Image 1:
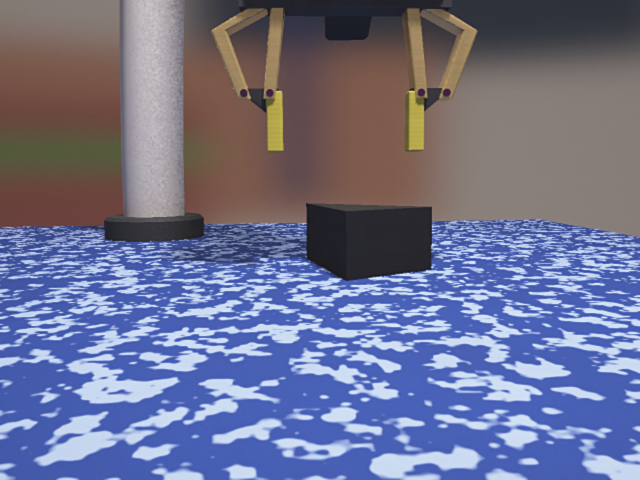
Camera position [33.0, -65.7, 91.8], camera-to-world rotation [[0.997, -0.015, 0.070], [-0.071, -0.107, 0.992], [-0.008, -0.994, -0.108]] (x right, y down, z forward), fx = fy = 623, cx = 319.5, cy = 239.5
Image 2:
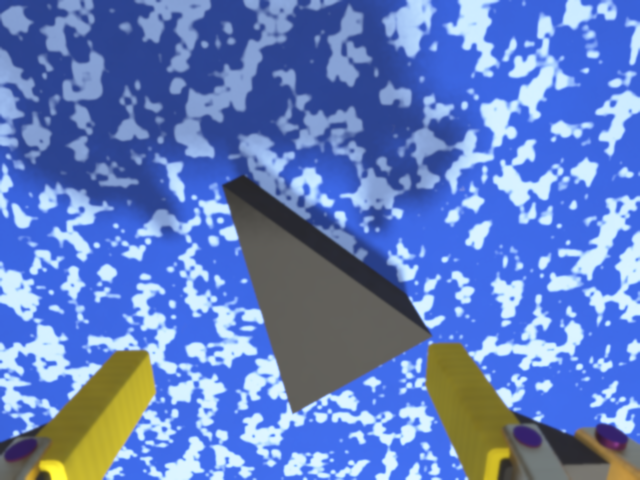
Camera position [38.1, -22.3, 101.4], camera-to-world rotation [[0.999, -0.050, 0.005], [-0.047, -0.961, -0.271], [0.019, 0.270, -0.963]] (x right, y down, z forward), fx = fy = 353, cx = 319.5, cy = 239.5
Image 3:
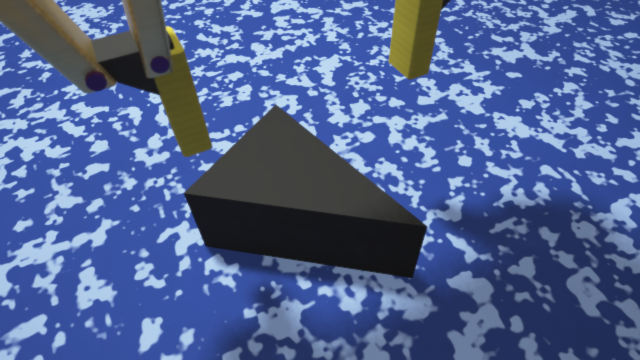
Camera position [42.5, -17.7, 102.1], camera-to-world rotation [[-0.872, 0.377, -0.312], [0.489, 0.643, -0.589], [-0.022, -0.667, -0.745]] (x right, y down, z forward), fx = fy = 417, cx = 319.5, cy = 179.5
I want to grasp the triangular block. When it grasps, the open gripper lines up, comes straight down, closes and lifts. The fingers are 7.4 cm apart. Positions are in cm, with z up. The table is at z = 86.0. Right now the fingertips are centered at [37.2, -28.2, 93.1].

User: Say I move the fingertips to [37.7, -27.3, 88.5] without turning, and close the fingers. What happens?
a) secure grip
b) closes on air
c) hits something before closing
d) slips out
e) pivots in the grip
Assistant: a
